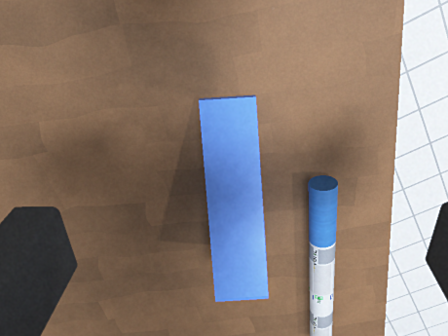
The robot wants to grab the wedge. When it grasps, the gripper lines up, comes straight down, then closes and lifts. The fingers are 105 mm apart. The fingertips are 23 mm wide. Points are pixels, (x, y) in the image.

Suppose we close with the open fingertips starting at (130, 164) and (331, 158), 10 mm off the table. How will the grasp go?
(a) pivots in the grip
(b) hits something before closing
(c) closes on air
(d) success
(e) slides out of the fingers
d
